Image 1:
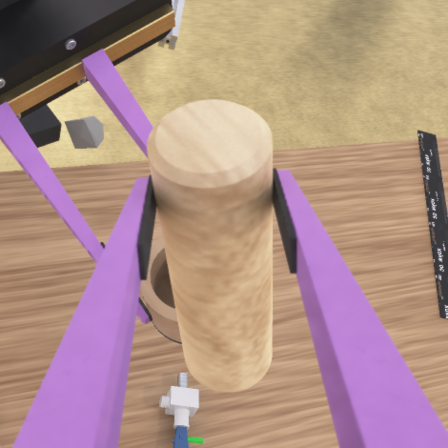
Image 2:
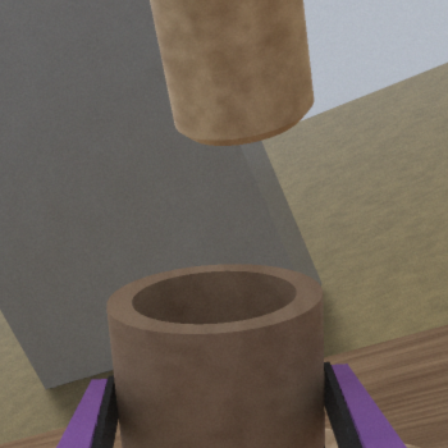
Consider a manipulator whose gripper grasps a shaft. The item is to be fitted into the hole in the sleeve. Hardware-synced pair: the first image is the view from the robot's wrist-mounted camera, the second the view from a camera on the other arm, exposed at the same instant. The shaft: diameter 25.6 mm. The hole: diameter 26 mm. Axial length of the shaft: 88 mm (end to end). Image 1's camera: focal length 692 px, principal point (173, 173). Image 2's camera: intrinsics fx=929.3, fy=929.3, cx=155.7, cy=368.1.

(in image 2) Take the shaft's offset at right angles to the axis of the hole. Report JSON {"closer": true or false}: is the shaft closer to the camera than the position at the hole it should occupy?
{"closer": false}
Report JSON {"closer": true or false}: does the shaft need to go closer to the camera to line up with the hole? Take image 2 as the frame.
{"closer": true}
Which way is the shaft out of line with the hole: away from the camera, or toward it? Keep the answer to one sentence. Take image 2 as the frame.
It is out of line away from the camera.
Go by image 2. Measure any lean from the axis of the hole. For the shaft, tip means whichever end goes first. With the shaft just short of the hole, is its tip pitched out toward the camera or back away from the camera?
Back away from the camera
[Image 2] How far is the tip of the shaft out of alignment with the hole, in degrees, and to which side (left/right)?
6 degrees, right
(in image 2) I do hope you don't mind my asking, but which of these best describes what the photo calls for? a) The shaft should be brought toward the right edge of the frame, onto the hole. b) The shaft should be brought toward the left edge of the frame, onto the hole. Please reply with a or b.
b
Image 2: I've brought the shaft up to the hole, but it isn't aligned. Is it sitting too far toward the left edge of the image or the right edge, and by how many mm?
The right edge, 7 mm
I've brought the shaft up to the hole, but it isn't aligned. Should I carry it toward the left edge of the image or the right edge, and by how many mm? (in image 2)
The left edge, 7 mm
